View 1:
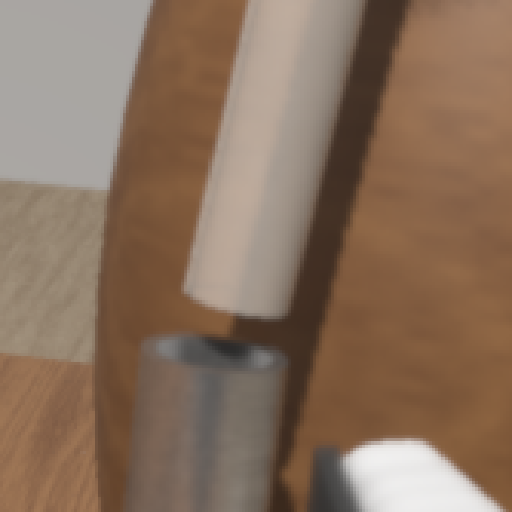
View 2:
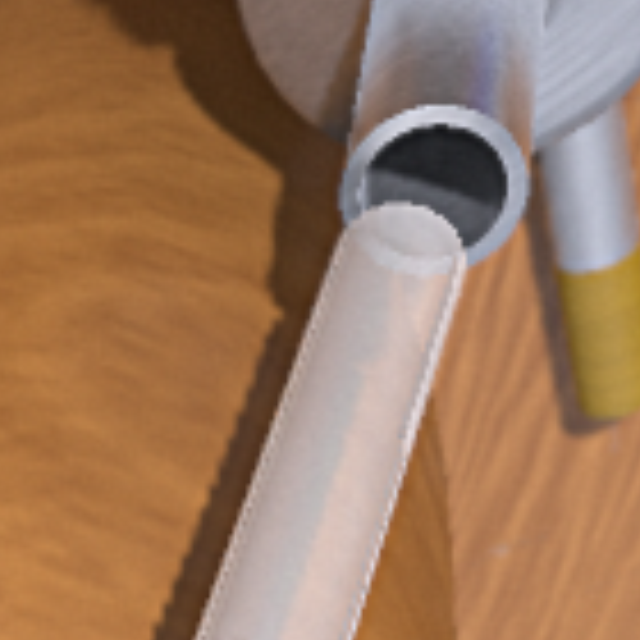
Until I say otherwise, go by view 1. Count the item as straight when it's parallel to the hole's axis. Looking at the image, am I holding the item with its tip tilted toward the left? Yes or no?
Yes
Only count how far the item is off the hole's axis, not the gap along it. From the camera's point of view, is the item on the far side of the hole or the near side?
The far side
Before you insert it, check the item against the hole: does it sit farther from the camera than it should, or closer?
Farther
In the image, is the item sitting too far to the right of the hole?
Yes
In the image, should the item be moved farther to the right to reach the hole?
No
